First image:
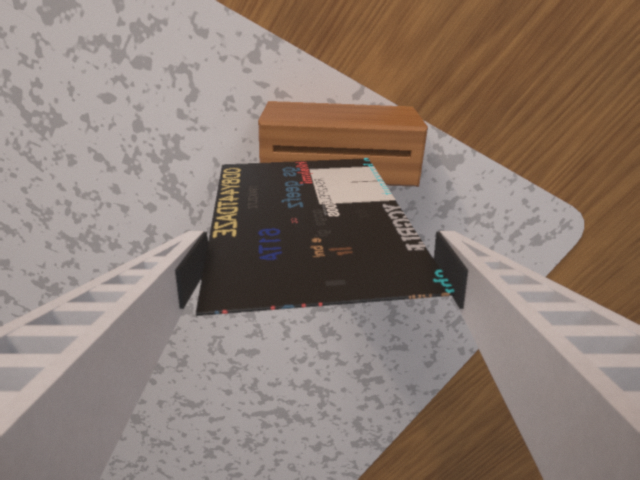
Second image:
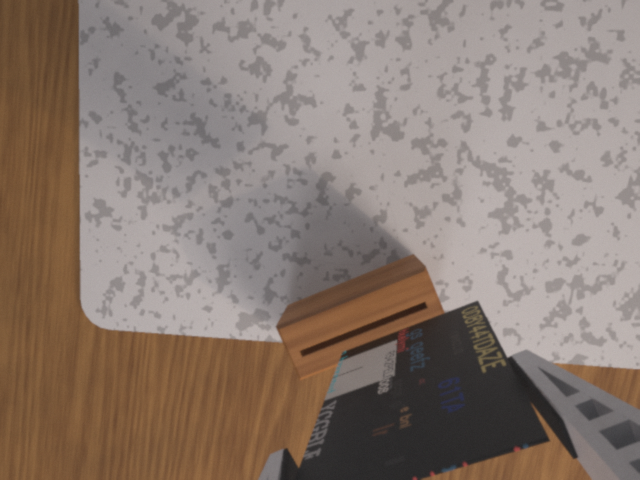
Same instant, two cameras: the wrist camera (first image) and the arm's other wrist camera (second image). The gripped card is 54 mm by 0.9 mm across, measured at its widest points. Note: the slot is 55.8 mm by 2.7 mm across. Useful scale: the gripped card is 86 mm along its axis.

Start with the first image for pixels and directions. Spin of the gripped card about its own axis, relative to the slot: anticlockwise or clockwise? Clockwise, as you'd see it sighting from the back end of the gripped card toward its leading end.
Anticlockwise
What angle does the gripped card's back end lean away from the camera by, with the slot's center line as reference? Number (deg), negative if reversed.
+1
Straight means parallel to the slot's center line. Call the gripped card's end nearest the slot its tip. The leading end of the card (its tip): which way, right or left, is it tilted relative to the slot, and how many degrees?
Left, 8°
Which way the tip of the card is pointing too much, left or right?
It points too much to the left.
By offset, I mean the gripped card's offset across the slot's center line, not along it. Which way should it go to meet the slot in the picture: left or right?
Right
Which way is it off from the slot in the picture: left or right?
Left
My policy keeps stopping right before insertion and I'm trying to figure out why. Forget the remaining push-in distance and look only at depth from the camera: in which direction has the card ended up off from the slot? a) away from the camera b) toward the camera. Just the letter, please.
b
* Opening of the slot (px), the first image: (342, 151)
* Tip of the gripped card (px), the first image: (296, 162)
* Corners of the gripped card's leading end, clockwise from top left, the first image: (225, 164), (364, 158), (364, 160), (226, 166)
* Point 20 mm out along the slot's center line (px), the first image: (344, 168)
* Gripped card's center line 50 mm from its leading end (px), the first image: (310, 224)
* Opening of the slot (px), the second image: (362, 329)
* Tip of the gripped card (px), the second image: (408, 327)
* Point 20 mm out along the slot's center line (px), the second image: (363, 346)
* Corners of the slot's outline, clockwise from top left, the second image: (299, 351), (425, 301), (427, 307), (302, 356)
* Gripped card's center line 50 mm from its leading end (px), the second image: (407, 391)
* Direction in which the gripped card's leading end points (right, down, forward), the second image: [0.19, -0.15, 0.97]
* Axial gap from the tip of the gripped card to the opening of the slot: 16.9 mm
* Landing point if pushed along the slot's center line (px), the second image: (403, 315)
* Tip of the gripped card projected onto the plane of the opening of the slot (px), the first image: (298, 148)
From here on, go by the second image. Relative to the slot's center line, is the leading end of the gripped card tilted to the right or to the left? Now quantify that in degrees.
Right, 8°
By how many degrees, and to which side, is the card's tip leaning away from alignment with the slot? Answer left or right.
8 degrees, right
